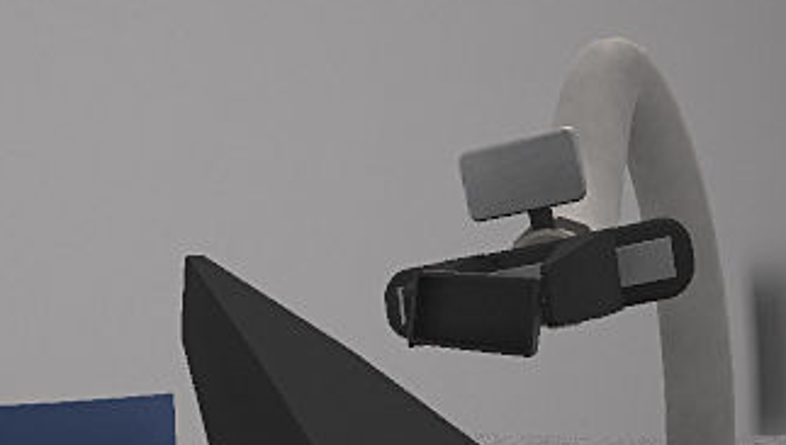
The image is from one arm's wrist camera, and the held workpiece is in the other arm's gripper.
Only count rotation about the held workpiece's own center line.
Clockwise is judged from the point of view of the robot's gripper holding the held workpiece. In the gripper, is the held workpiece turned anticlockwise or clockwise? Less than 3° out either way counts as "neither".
Anticlockwise
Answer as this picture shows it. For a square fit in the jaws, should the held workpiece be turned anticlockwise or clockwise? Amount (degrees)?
Anticlockwise, 13°
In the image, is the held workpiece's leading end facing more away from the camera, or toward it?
Toward
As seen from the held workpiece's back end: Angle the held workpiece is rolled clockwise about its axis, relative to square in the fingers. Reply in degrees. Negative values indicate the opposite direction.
-13
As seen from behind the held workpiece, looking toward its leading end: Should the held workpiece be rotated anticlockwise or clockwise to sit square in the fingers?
Clockwise
